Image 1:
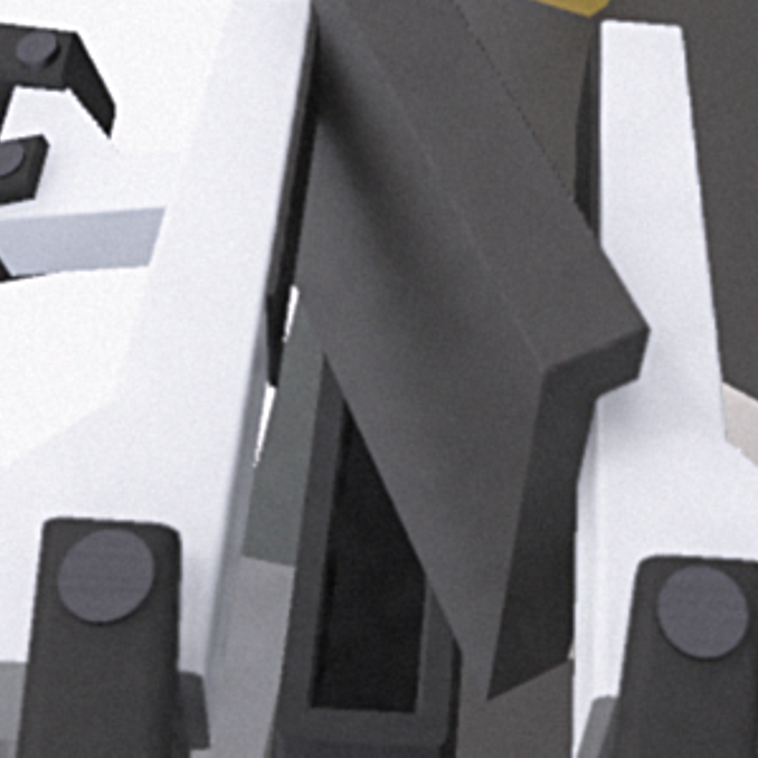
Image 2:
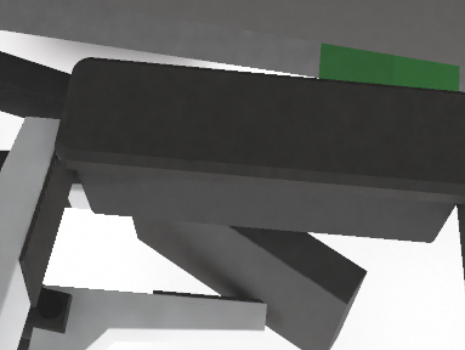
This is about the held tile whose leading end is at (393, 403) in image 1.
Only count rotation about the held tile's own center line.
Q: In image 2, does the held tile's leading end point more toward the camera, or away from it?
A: toward

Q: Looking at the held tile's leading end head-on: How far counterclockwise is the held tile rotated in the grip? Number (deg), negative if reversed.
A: -29

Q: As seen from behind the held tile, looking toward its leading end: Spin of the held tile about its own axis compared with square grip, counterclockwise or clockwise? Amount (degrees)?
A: counterclockwise, 29°

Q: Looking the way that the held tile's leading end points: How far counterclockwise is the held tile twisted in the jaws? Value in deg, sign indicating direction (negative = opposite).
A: 29
